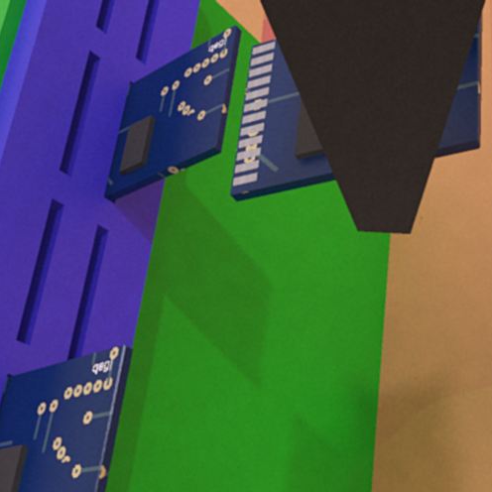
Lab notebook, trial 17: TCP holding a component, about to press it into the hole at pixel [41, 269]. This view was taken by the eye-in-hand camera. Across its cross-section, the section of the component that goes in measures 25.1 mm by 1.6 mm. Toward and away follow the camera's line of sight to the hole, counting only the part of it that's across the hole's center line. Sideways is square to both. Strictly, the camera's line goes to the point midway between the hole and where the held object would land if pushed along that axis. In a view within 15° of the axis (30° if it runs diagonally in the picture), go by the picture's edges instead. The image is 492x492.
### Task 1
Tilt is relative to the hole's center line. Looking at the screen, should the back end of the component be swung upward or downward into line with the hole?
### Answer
upward

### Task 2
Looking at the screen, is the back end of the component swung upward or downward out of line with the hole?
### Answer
downward

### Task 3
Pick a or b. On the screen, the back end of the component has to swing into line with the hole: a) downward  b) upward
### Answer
b

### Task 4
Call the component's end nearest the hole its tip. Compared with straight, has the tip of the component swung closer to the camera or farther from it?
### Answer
closer

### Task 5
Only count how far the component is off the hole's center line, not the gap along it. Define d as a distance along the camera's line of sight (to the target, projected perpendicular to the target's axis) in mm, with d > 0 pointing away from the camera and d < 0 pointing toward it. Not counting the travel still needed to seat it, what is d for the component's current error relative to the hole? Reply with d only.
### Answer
9.4

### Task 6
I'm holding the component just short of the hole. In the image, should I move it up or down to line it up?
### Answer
down

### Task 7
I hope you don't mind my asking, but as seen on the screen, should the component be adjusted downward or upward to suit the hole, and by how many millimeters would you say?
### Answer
Downward, 7.8 mm

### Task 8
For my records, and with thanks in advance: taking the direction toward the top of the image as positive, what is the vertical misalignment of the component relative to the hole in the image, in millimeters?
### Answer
+7.8 mm
